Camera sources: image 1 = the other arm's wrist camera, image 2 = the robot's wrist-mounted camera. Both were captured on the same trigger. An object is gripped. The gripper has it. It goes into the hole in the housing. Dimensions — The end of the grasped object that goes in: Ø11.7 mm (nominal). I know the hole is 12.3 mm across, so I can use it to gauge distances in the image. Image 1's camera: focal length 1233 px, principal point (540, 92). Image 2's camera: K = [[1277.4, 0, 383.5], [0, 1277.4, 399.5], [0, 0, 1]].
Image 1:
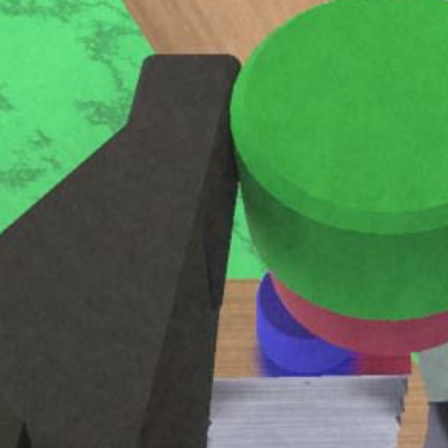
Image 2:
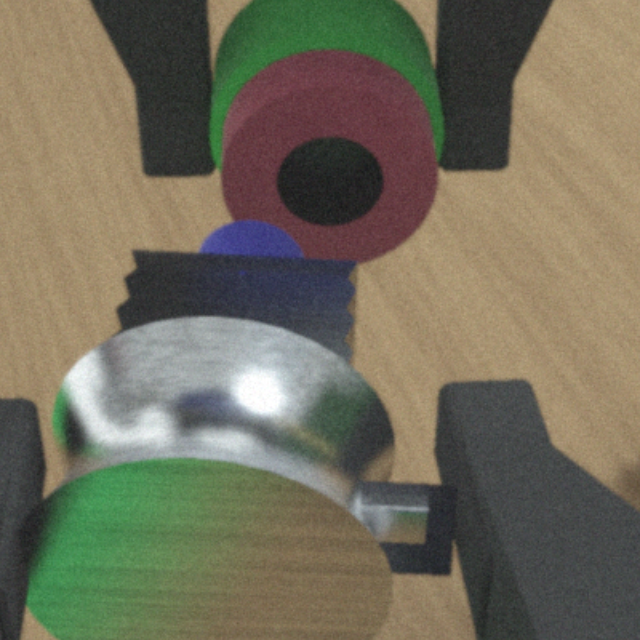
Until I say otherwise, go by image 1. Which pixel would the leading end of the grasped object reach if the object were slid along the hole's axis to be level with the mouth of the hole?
(305, 233)
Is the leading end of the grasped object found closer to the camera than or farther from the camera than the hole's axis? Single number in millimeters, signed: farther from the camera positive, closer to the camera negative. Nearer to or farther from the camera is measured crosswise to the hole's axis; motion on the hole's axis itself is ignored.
2
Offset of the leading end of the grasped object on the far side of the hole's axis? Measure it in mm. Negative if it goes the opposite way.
2
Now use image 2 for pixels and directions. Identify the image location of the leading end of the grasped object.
(252, 262)
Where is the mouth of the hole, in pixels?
(330, 182)
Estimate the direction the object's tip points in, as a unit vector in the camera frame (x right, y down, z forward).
[0.02, -0.70, 0.72]
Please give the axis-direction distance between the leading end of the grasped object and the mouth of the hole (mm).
12 mm
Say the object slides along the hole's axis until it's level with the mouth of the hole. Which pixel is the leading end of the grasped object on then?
(253, 197)
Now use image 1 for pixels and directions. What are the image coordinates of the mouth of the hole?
(391, 246)
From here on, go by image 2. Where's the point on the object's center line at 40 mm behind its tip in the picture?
(209, 553)
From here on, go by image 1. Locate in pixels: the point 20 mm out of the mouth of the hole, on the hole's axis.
(392, 343)
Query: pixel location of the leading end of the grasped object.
(310, 294)
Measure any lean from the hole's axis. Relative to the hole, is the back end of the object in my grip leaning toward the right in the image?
No
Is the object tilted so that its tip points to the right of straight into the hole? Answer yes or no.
yes
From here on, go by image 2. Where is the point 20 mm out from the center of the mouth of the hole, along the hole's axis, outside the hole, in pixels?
(336, 294)
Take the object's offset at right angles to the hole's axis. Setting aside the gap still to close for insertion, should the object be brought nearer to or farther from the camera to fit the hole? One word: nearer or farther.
nearer
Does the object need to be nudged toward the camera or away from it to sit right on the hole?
Toward it
